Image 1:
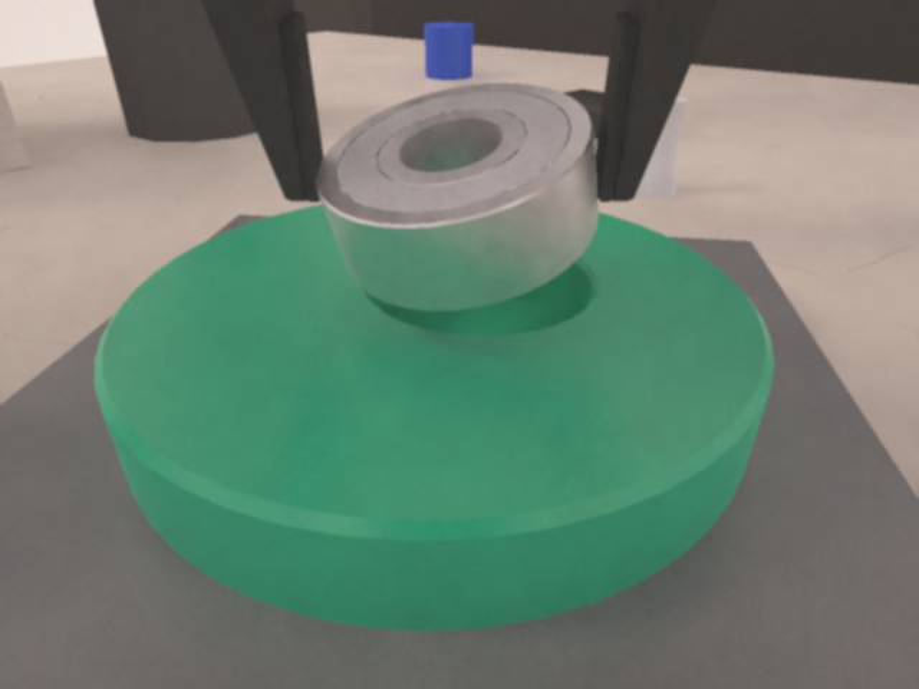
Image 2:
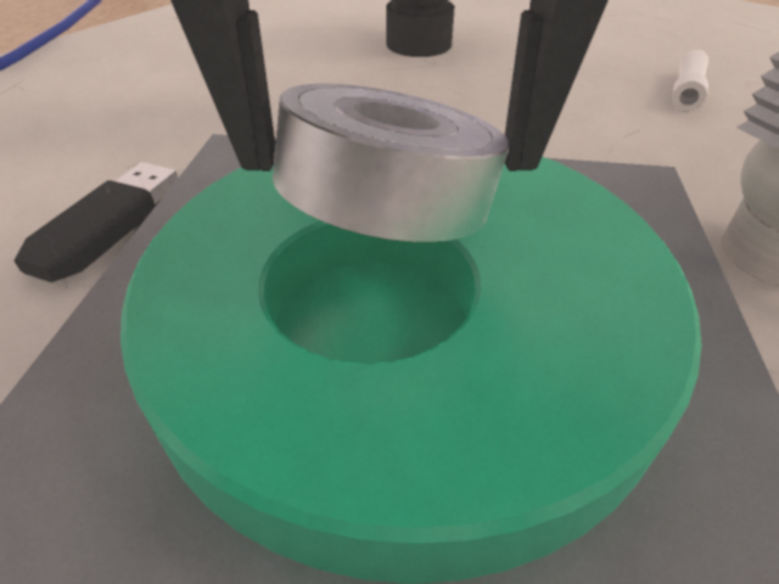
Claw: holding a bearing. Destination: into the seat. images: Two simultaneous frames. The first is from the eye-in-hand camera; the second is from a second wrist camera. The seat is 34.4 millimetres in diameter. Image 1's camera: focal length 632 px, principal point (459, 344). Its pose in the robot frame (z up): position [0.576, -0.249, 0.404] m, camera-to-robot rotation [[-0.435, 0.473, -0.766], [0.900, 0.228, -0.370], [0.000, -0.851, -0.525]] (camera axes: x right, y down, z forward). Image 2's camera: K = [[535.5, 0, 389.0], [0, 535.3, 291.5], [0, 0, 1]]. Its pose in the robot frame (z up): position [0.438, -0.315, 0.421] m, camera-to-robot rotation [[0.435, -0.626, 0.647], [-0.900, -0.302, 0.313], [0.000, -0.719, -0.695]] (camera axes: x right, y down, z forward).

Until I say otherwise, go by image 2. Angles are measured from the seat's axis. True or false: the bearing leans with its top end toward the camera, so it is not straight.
False

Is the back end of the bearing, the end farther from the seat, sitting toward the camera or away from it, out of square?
Away from it

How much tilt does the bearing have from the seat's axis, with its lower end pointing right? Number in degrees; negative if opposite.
-11

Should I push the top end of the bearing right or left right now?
Left

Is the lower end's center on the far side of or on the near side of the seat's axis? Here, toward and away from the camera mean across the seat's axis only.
Far side

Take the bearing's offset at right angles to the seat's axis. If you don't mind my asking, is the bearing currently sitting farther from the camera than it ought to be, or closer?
farther

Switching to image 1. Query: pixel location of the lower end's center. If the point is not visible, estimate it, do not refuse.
(468, 225)

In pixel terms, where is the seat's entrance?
(480, 276)

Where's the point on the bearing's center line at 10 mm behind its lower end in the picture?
(453, 158)

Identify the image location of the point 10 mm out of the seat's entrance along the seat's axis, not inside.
(481, 214)

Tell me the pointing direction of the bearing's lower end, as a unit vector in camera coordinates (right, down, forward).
[0.19, 0.70, 0.68]

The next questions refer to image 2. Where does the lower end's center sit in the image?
(382, 190)

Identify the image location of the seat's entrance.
(369, 276)

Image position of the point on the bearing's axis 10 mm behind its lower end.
(394, 127)

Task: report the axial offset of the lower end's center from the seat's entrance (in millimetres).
11.3 mm

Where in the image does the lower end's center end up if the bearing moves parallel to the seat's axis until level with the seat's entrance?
(382, 245)

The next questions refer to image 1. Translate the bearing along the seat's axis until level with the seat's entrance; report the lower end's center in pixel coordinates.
(467, 300)

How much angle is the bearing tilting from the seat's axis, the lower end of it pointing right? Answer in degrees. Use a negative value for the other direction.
11
